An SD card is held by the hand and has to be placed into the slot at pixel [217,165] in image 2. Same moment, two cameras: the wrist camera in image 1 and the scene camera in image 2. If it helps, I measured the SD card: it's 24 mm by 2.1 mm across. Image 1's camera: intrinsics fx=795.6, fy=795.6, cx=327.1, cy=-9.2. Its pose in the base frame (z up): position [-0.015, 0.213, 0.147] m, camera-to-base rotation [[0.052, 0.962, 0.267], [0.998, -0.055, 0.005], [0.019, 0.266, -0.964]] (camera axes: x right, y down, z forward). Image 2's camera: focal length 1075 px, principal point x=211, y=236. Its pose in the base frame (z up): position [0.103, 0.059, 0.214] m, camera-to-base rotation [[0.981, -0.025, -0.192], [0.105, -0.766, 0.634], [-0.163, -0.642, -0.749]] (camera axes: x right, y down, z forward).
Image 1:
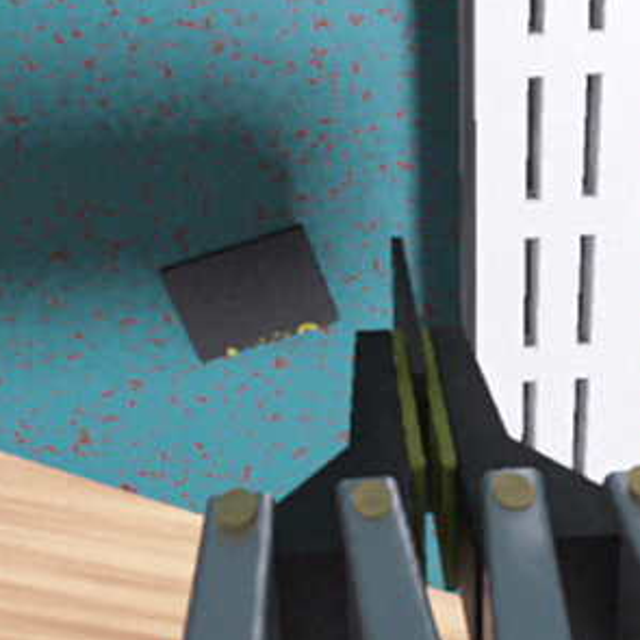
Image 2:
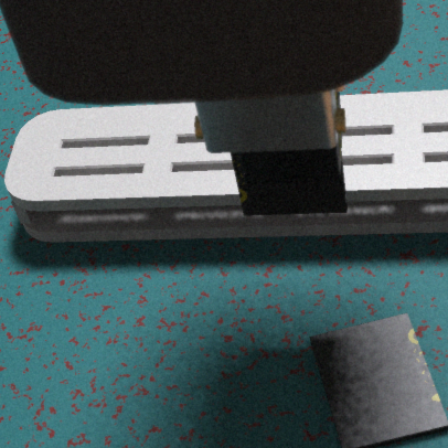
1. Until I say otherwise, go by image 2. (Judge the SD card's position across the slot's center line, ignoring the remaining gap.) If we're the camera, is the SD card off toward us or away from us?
toward us
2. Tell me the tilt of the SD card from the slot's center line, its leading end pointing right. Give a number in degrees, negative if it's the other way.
0.0
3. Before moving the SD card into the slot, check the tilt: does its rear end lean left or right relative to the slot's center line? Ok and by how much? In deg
0.0 deg
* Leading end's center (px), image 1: x=397, y=296
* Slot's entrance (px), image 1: x=533, y=140
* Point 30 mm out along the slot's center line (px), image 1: x=589, y=233
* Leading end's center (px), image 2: x=295, y=211
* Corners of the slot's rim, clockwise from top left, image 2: x=172, y=163, x=264, y=160, x=264, y=167, x=171, y=170
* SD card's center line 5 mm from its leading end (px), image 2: x=293, y=196
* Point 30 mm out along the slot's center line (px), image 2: x=197, y=78
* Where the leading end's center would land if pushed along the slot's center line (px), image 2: x=300, y=241
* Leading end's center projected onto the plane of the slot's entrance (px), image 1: x=391, y=259
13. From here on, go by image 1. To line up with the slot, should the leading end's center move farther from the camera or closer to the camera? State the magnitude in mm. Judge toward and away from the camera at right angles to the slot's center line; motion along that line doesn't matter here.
Closer, 14.3 mm
